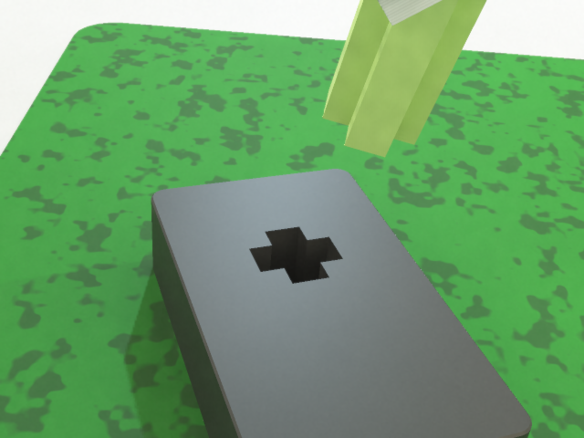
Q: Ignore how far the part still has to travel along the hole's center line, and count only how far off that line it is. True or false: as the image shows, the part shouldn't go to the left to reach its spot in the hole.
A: False
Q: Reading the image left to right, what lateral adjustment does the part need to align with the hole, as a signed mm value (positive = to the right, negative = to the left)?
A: -13.4 mm
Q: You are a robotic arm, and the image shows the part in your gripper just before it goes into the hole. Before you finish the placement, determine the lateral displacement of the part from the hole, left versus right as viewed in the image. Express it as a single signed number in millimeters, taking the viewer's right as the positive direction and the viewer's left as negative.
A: +13.4 mm
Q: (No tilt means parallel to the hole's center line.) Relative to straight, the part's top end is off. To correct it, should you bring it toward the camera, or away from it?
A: away
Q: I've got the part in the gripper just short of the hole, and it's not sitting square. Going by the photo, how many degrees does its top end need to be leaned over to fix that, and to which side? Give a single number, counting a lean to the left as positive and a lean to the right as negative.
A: 9.4°
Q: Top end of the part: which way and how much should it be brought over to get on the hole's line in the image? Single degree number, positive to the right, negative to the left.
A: -9.4°
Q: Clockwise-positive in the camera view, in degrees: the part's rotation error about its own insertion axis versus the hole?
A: 27.8°
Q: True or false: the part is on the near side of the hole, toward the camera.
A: False
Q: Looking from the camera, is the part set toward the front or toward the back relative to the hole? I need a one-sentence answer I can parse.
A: It is set toward the back.
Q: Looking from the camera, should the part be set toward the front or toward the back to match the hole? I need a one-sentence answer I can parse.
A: It should be set toward the front.
